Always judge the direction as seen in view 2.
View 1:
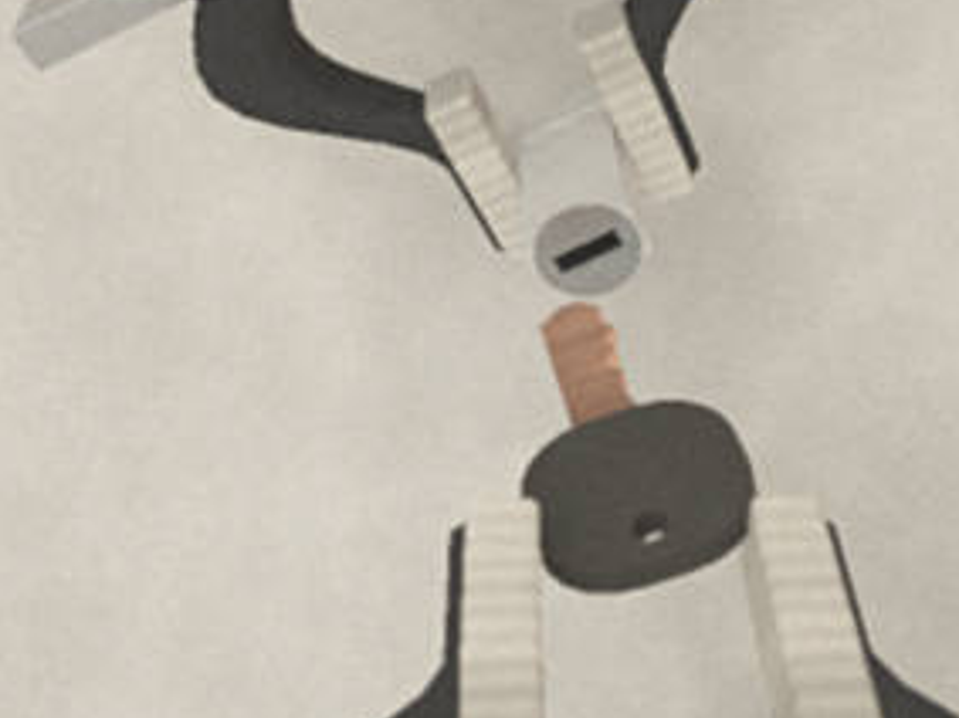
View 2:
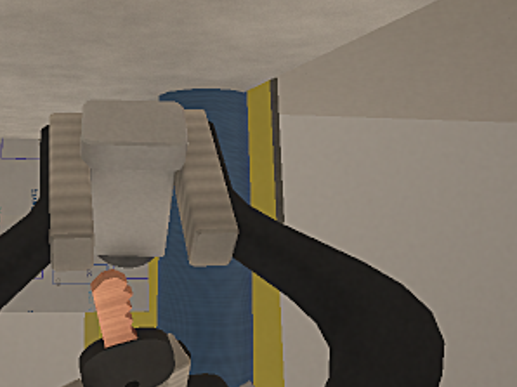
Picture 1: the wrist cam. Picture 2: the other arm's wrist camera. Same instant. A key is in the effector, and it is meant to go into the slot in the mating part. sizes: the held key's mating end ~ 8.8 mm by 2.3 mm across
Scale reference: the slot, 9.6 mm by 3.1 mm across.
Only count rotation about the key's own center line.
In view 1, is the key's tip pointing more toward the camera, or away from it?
away
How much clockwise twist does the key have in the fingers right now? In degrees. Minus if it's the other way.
16
